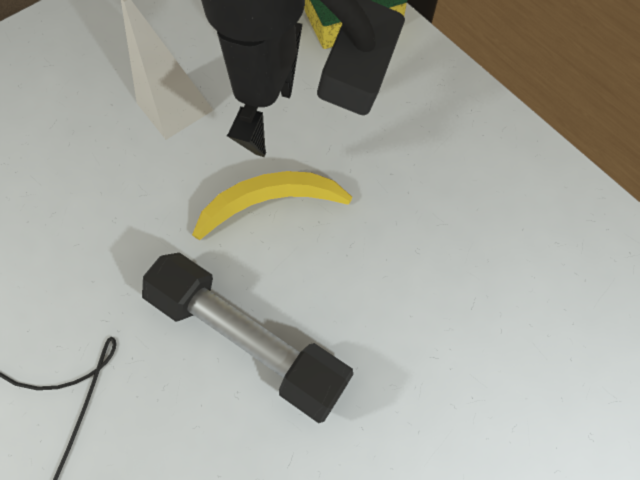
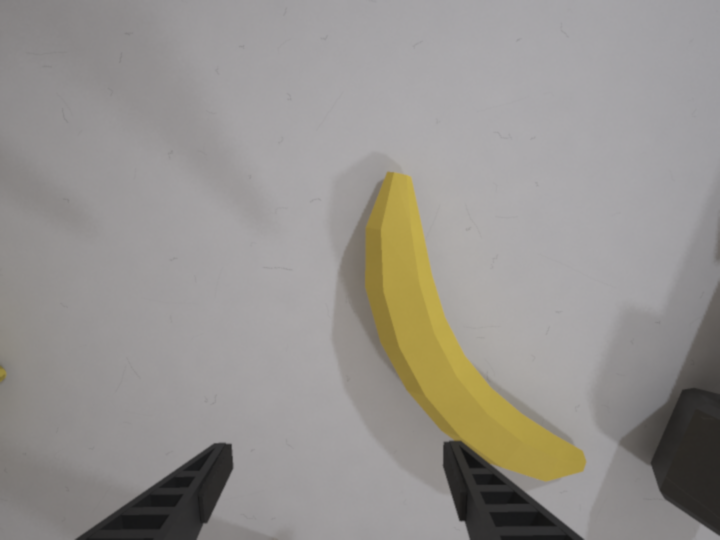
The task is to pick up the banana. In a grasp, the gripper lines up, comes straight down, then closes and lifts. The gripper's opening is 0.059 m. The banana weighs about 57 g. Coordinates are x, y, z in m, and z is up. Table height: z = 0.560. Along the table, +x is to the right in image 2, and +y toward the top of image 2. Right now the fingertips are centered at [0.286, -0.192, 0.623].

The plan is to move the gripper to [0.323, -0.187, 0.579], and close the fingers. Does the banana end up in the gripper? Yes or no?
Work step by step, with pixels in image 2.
Open fingertips: [365, 373] and [518, 371]
Their height above the table: 0.019 m
Way in: clear.
The fingers overlap it by 0.005 m from their tips.
They meet a corner or a slope.
That's too steep for friction to hold.
Answer: No
